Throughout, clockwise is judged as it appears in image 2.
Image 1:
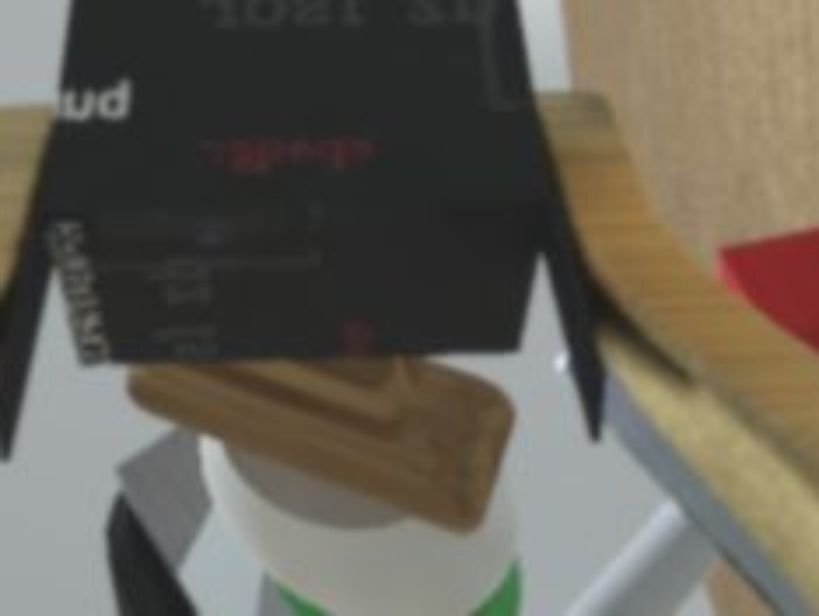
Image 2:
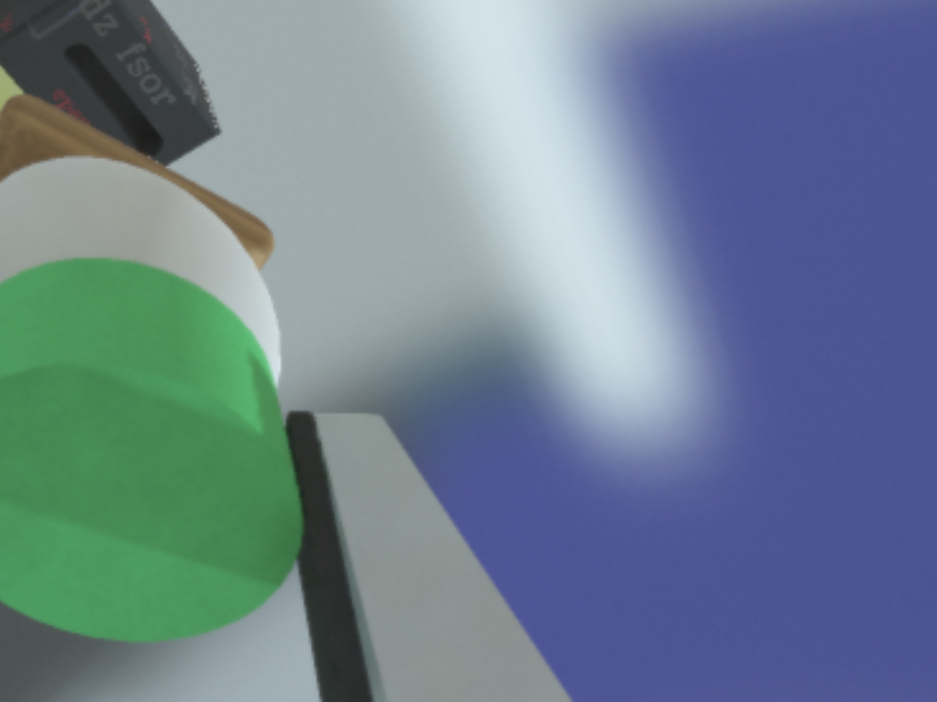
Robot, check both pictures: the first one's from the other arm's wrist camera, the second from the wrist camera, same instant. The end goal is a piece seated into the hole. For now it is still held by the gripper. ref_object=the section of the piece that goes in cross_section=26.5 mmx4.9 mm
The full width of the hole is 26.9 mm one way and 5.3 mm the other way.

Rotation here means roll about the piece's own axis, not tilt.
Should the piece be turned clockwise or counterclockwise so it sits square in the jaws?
Counterclockwise
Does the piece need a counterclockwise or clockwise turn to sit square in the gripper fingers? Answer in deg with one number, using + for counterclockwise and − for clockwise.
30
